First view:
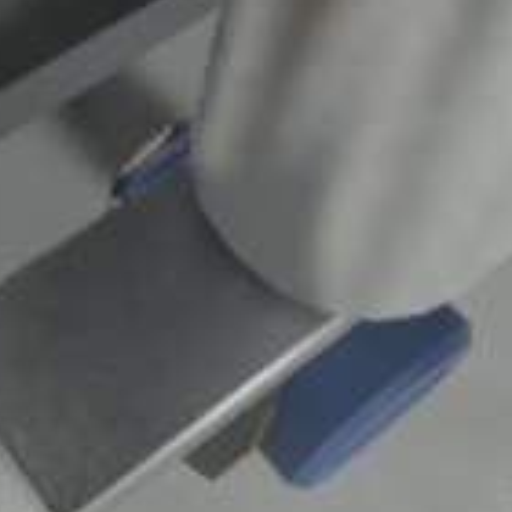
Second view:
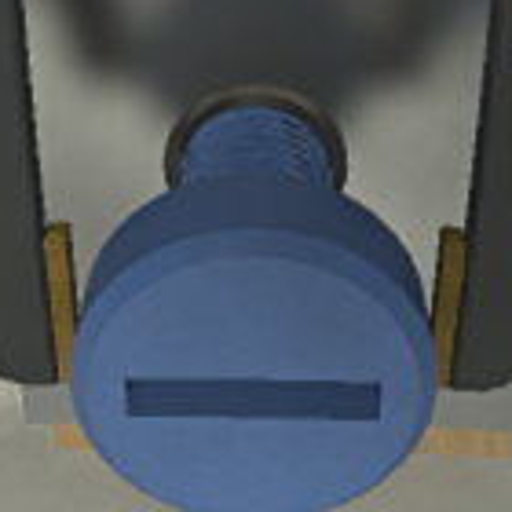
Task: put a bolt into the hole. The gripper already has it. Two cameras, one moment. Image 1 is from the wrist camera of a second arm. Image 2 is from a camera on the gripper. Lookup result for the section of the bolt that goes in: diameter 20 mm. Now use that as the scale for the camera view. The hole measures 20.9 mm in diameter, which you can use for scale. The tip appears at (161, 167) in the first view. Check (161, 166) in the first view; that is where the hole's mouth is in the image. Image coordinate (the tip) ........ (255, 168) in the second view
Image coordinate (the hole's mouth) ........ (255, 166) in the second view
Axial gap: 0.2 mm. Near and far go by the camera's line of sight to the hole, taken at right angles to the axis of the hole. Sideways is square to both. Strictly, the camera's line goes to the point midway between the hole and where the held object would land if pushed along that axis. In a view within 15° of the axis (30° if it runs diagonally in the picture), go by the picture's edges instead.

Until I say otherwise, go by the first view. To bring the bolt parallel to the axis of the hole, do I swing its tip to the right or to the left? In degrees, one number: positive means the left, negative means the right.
0
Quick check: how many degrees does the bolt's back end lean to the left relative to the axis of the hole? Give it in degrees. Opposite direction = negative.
0
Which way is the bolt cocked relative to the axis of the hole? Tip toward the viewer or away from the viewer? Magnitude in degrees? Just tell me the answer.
0 degrees
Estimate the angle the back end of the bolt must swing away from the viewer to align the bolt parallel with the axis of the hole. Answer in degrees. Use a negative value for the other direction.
0
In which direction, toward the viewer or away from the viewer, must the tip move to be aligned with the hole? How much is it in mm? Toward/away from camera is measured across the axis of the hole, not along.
0.2 mm toward
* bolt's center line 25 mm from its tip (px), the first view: (257, 272)
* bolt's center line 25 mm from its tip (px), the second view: (254, 256)
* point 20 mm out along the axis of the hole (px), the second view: (255, 233)
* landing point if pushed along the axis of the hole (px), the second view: (255, 167)
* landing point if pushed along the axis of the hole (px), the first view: (160, 166)
